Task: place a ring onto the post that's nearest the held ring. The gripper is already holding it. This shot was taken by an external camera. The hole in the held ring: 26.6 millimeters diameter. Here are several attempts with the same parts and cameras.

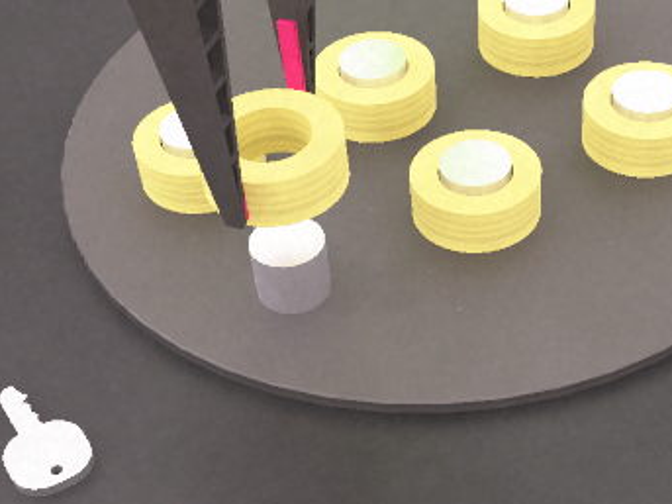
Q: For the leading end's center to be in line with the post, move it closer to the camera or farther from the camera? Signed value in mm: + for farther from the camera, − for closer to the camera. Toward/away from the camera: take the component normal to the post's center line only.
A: 0.0
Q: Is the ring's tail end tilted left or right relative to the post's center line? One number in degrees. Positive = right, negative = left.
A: 0
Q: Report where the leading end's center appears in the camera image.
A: (277, 179)

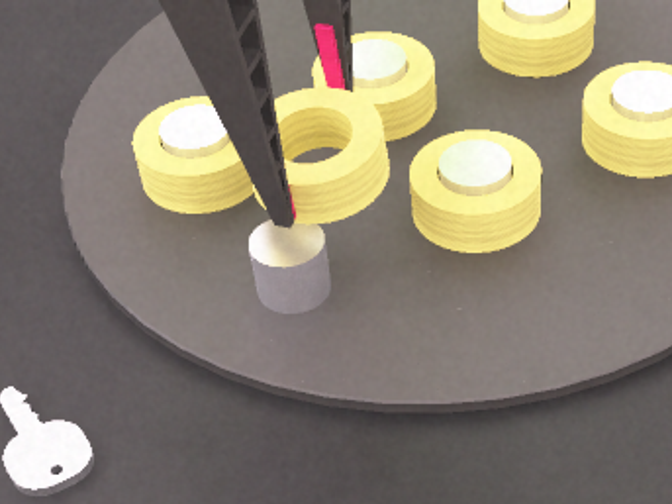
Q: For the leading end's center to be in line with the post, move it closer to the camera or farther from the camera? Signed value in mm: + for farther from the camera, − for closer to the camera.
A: -17.3
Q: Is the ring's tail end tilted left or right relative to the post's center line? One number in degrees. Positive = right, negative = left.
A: -4
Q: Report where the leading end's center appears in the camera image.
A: (321, 174)
